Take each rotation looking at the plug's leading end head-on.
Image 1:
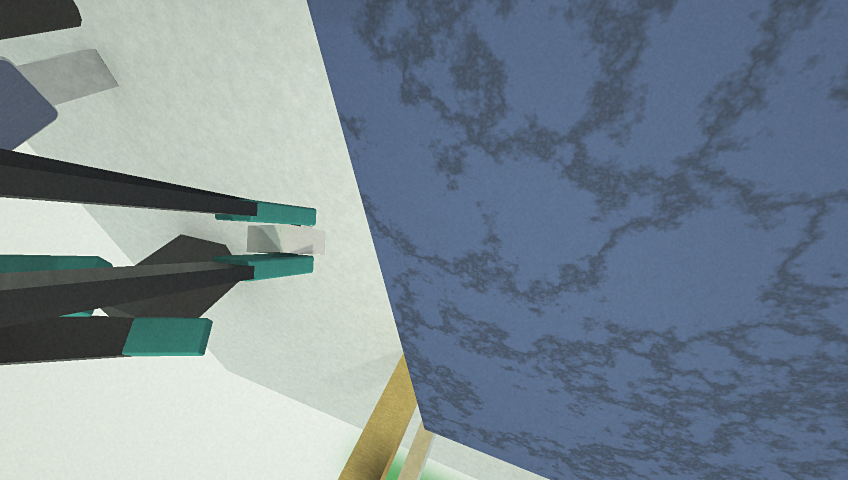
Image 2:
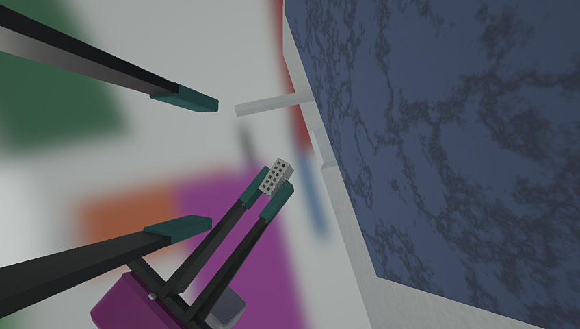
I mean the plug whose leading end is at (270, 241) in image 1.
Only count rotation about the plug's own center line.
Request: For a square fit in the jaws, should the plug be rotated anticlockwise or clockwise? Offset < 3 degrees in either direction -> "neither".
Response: Clockwise
